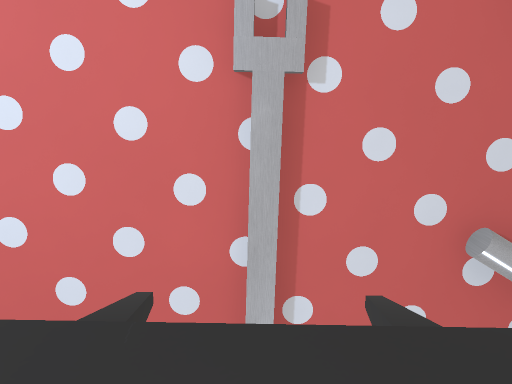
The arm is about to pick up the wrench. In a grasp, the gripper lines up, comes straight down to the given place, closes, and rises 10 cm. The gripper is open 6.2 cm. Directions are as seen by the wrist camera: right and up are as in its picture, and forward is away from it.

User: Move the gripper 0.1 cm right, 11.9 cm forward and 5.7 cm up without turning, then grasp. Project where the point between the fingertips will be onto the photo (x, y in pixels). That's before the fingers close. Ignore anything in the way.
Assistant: (258, 148)

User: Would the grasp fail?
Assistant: No.

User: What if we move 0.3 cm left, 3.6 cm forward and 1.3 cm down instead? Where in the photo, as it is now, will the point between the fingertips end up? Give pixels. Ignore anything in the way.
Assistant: (251, 306)

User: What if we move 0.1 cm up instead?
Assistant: (258, 295)

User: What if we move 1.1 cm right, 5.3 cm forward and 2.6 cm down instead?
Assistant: (284, 326)

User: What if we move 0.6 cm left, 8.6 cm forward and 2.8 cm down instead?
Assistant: (246, 307)

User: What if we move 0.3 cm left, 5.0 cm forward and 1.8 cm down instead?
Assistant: (251, 309)

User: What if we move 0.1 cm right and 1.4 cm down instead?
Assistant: (262, 348)
